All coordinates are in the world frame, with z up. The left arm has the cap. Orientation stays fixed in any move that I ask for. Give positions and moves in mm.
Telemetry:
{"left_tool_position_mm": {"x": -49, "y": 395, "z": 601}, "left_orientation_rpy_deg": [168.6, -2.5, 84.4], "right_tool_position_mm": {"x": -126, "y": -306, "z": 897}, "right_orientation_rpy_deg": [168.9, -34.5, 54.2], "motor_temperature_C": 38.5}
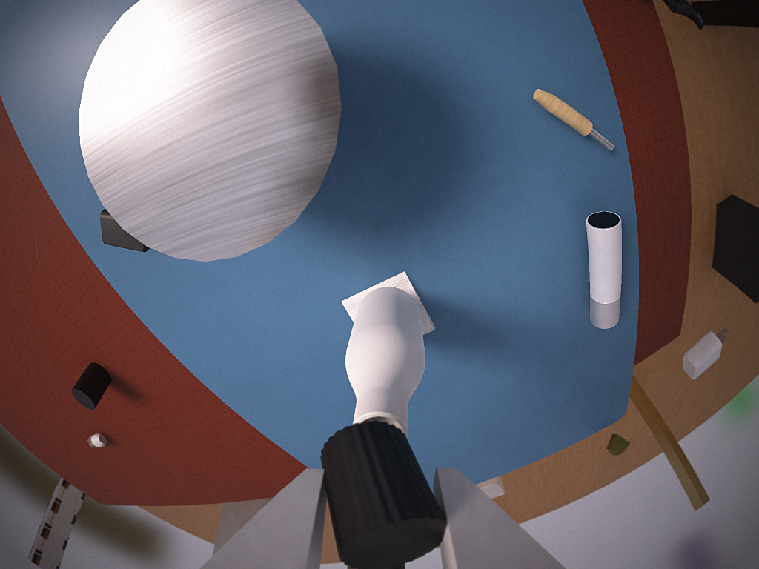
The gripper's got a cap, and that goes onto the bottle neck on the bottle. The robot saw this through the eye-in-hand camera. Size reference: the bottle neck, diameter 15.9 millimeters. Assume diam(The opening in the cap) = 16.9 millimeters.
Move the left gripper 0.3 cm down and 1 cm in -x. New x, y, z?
{"x": -59, "y": 395, "z": 598}
